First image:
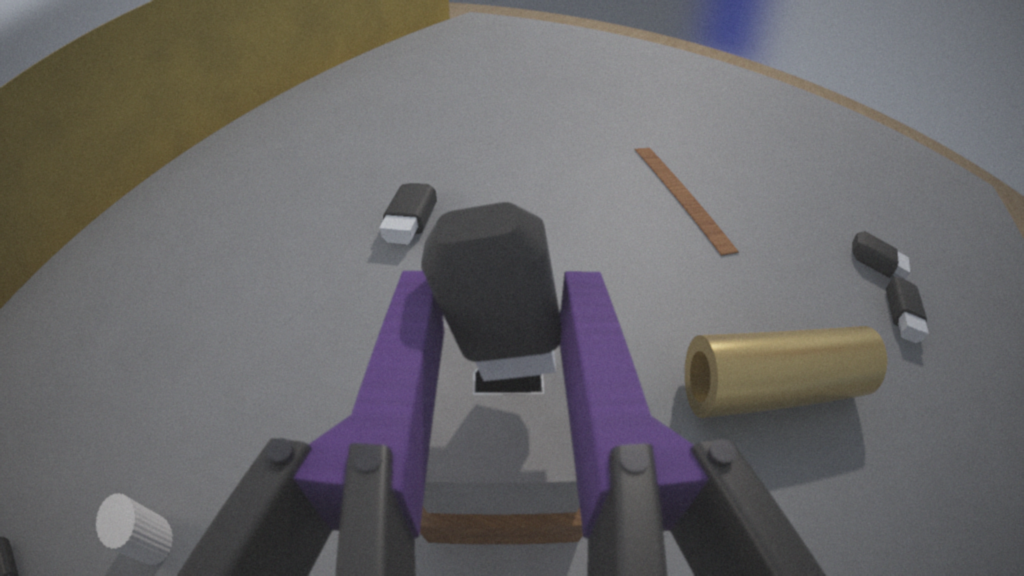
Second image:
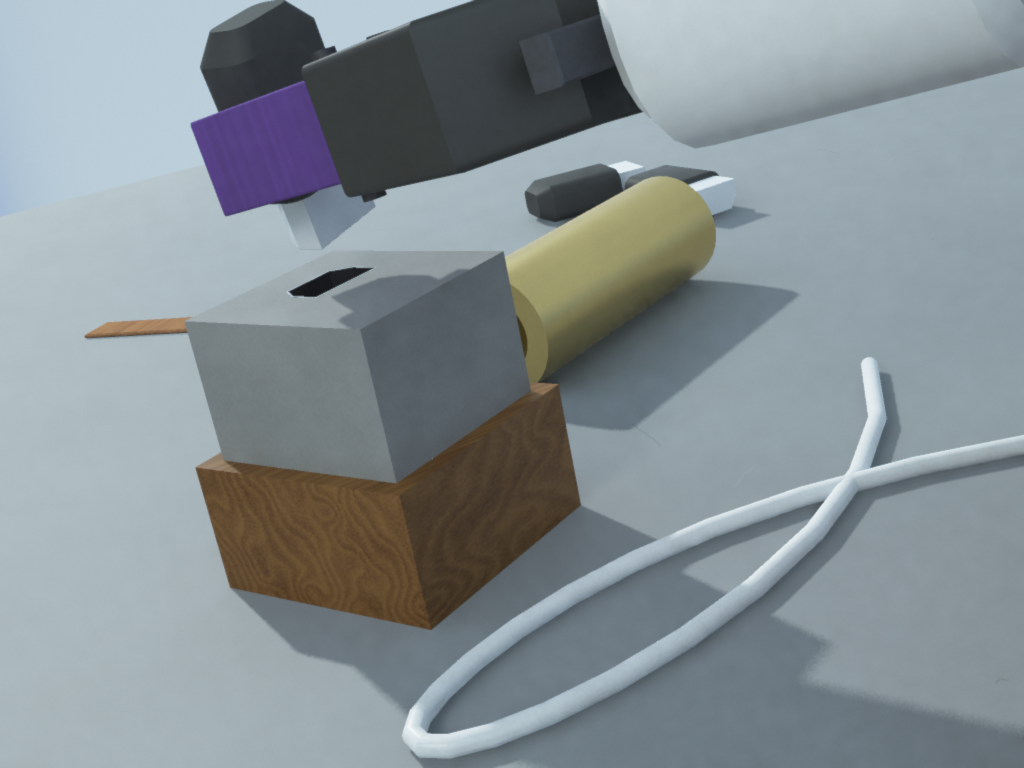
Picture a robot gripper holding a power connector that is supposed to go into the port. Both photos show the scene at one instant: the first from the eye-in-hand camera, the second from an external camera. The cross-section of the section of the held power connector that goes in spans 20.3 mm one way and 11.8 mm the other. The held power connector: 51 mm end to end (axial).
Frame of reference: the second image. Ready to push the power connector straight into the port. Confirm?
No. Tilt the power connector's top 8 degrees to the right and 8 degrees further from the camera, pivoting on its tip. Shift the power connector 0.0036 m to the left and 0.0008 m nearer to the camera. Then push it straight in.
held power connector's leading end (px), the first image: (519, 359)
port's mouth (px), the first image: (508, 376)
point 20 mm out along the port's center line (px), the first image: (508, 337)
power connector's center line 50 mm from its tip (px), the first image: (476, 224)
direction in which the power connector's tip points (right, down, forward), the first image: [0.18, 0.67, 0.72]
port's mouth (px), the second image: (327, 281)
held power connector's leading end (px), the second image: (330, 228)
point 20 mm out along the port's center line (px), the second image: (307, 197)
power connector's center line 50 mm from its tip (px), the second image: (248, 19)
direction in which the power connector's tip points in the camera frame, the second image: [0.29, 0.83, 0.47]
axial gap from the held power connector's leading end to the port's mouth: 0.0119 m
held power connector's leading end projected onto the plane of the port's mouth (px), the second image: (342, 277)
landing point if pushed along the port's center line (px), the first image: (518, 381)
